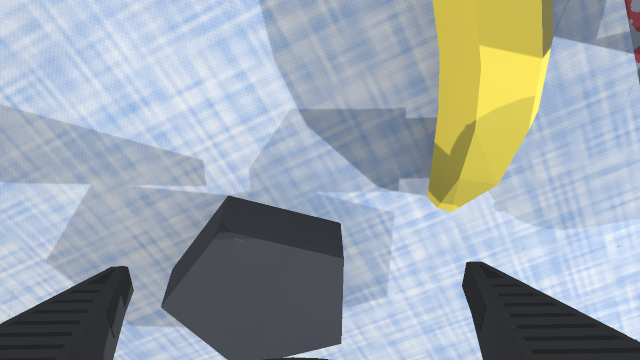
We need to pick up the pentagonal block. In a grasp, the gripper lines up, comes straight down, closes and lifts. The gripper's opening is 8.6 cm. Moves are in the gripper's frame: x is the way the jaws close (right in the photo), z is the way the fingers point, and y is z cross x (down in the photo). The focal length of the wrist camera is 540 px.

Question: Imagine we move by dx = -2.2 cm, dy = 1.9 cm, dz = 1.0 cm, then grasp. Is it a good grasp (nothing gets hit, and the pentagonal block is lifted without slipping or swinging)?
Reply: No

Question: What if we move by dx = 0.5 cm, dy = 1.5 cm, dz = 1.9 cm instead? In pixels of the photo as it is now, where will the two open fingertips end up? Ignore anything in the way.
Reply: (172, 272) and (456, 269)

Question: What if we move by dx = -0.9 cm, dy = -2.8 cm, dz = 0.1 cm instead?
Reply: (69, 186) and (440, 183)

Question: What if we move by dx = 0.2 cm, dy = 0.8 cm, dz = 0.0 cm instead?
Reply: (144, 299) and (467, 295)

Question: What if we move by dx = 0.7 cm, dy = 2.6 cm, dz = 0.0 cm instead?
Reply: (173, 347) and (474, 342)
